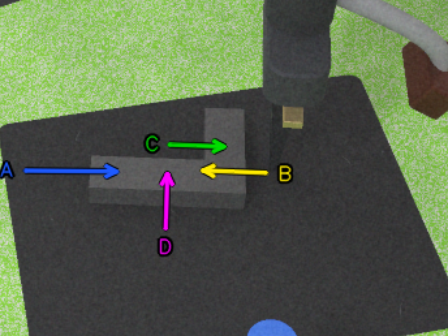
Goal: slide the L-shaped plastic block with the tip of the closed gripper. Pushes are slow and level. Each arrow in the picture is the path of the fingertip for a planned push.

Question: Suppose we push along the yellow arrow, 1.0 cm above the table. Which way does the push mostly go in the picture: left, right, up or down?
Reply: left

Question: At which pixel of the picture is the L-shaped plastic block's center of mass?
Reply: (185, 169)

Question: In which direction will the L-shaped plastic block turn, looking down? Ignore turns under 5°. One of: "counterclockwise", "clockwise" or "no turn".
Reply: no turn
